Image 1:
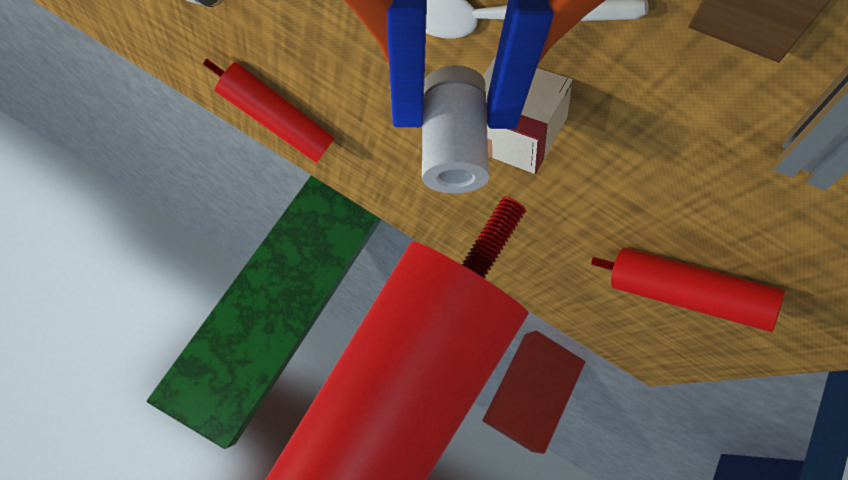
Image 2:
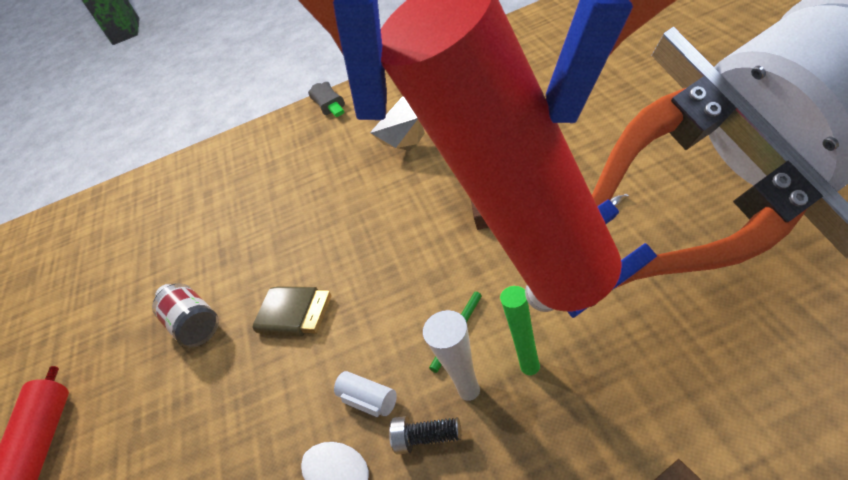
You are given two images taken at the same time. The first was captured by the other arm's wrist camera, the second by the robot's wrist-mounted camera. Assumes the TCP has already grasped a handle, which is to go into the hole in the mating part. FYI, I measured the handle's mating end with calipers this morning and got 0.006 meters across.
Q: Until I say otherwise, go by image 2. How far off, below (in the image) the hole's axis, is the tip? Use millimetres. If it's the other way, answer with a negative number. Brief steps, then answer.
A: Tip at (590, 299), hole at (558, 276)
Gap along the axis ≈ 6.3 mm
Pushed straight in, it lands at (584, 303)
Its miss has a component of 26.7 px down in the image
Scale that way ≈ 2.99 px/mm
Offset = 26.7 / 2.99 = 8.9 mm
=> 8.9

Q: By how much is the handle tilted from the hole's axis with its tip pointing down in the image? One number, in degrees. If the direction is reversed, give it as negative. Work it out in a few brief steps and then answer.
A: Tip at (590, 299)
50 mm back along its center line: (536, 204)
If it were straight, that would be at (648, 252)
The difference has a component of 59.4 px up in the image
At about 3.87 px/mm, that's 59.4 / 3.87 = 15.3 mm
Its rear end leans asin(15.3 / 50) = 18° that way, so its tip points down in the image
=> 18

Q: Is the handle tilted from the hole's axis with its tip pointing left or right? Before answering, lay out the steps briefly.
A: Tip at (590, 299)
50 mm back along its center line: (536, 204)
If it were straight, that would be at (648, 252)
The difference has a component of 96.4 px left
At about 4.09 px/mm, that's 96.4 / 4.09 = 23.6 mm
Its rear end leans asin(23.6 / 50) = 28° that way, so its tip points right
=> Right
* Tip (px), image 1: (514, 203)
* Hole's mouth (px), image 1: (455, 178)
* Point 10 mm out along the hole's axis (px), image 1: (456, 222)
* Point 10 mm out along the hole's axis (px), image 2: (565, 268)
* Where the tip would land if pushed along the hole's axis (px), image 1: (513, 176)
